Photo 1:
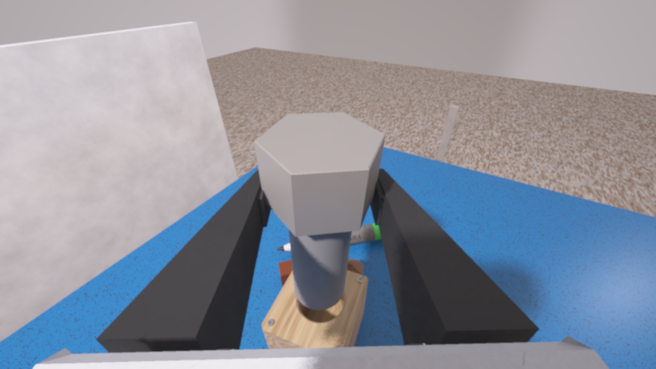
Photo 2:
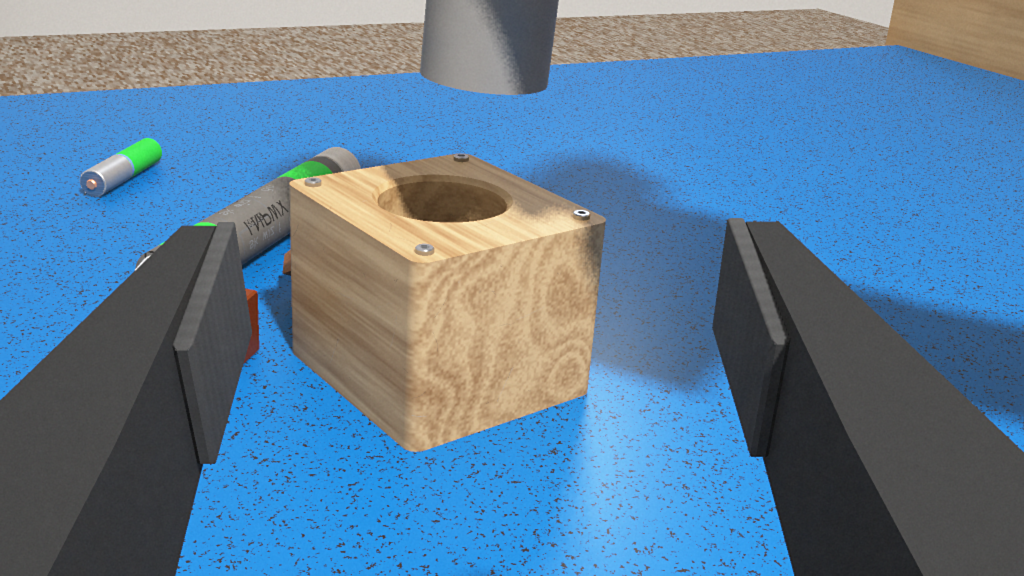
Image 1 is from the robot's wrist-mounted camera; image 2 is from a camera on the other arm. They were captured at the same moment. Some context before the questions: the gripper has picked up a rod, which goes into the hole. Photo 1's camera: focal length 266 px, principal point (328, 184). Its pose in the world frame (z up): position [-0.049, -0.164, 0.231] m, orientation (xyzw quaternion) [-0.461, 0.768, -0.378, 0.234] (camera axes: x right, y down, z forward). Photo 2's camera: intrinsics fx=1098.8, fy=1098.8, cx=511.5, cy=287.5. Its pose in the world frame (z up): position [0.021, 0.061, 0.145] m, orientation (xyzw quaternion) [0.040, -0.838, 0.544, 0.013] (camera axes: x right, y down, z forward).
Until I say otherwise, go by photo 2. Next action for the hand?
Tilt the rod's rear end 3 degrees to the left, pivoting on its tip. Shift the rod 9 mm to the left and 5 mm further from the camera. Then push it straight in.
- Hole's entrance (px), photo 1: (321, 298)
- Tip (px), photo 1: (319, 285)
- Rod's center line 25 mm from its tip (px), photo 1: (319, 261)
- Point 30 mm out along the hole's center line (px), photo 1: (319, 273)
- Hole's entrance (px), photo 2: (442, 197)
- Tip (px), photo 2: (483, 78)
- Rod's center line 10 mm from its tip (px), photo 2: (488, 36)
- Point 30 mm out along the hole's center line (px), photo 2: (447, 82)
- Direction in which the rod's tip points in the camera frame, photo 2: [-0.12, 0.91, 0.39]
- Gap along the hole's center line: 33 mm
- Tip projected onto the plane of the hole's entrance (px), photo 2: (476, 206)
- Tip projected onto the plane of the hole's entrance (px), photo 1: (320, 312)

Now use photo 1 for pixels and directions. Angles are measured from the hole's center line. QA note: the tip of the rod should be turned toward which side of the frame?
Right

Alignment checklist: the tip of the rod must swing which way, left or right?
right

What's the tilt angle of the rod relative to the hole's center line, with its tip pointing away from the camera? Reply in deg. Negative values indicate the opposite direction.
+2

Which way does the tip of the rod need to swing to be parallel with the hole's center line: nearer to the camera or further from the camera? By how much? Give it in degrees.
2 degrees nearer
